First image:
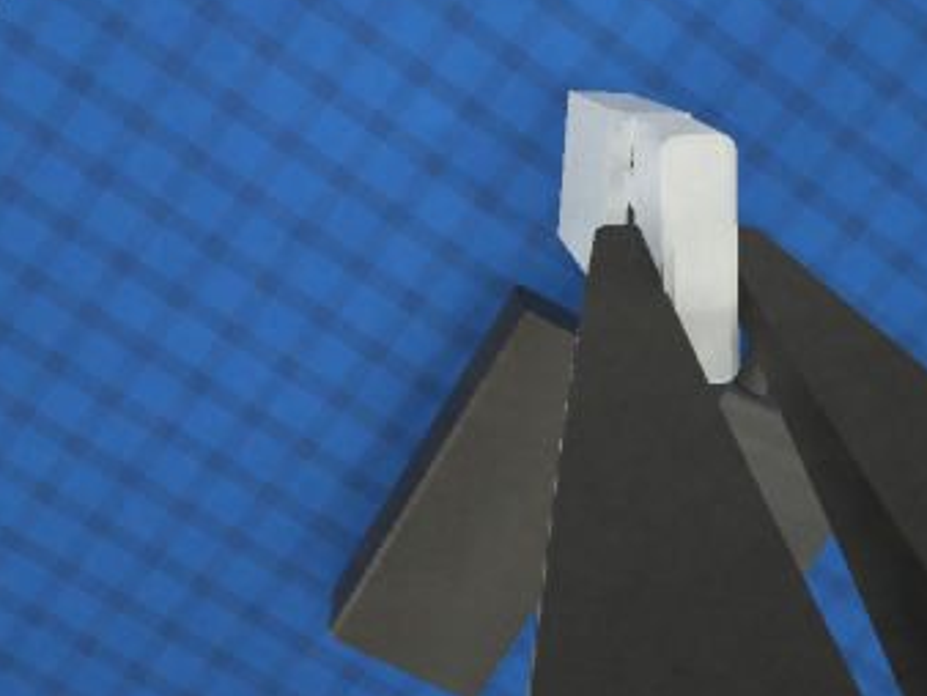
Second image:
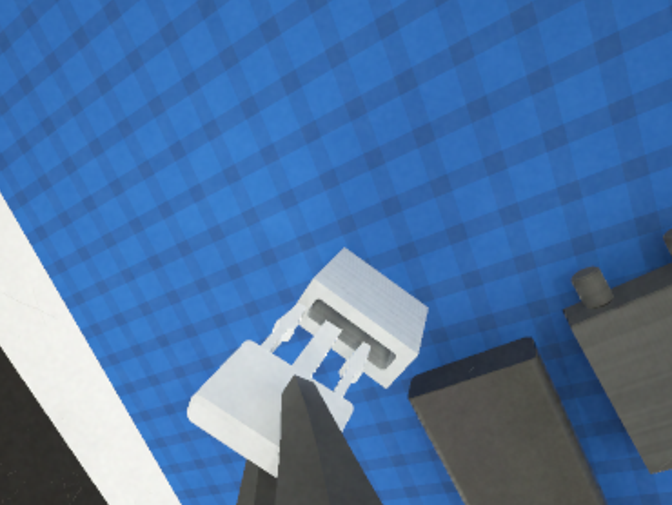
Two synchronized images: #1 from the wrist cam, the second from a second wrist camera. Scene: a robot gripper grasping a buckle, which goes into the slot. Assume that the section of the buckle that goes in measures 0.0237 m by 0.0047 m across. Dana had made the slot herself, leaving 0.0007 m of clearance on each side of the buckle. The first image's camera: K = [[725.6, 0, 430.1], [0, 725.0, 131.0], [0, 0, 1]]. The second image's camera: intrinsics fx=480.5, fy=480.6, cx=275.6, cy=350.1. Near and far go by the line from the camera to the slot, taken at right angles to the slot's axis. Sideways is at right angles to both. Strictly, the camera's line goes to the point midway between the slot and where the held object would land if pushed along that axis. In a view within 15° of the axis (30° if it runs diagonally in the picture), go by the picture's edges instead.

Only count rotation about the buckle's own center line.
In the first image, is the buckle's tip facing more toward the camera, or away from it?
away
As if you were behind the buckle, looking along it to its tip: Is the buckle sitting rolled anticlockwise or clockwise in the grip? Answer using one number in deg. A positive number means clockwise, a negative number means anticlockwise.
-4
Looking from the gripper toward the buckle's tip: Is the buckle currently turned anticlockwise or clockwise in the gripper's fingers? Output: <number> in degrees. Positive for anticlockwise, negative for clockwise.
4
